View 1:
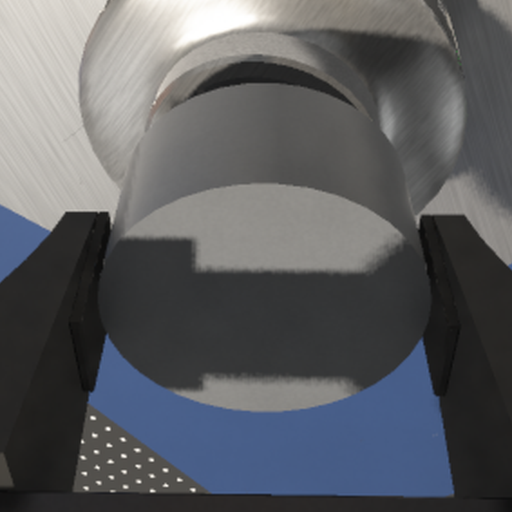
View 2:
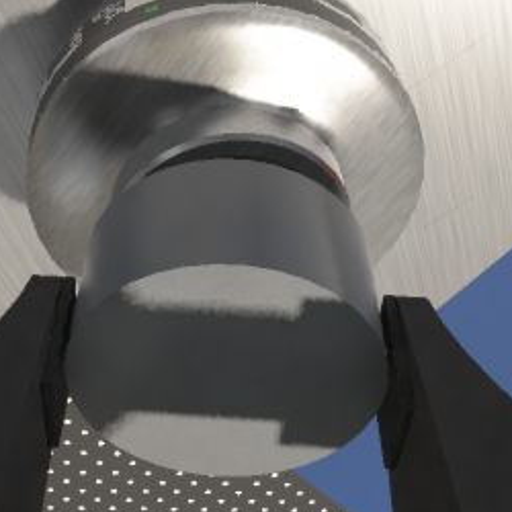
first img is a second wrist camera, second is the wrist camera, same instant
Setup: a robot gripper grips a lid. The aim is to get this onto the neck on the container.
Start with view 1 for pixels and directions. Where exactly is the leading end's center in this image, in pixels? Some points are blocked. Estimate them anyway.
(264, 200)
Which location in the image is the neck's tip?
(260, 160)
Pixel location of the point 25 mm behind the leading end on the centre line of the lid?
(263, 300)
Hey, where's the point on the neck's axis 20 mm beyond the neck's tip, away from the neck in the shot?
(248, 227)
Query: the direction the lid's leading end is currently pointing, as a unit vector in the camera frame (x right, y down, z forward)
[0.02, -0.55, 0.83]
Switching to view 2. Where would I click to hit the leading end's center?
(226, 272)
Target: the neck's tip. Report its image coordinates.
(231, 236)
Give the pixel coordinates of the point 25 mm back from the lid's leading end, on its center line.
(224, 372)
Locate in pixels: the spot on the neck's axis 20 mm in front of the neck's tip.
(241, 306)
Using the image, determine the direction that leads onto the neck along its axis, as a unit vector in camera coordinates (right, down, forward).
[-0.04, -0.65, 0.76]
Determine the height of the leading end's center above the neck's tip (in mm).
11.6 mm
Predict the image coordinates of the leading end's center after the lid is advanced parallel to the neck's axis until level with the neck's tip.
(221, 233)
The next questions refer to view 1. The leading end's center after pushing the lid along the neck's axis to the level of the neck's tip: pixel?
(270, 163)
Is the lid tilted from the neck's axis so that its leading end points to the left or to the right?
left
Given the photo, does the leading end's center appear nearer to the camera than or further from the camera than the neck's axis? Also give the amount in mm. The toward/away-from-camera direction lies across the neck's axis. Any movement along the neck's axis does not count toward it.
further, 0.4 mm
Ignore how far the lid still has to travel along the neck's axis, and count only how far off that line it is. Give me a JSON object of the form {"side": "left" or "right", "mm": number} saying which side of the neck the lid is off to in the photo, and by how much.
{"side": "right", "mm": 2.2}
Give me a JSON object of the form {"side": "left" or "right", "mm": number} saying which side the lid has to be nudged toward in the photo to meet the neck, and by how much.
{"side": "left", "mm": 2.2}
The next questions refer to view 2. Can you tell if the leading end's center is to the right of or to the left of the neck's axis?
left
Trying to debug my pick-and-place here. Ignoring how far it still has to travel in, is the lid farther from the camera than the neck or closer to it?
Closer
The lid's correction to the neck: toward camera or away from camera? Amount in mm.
Away from camera, 1.0 mm.
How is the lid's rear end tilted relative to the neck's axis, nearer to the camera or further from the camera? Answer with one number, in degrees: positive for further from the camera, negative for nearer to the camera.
-1
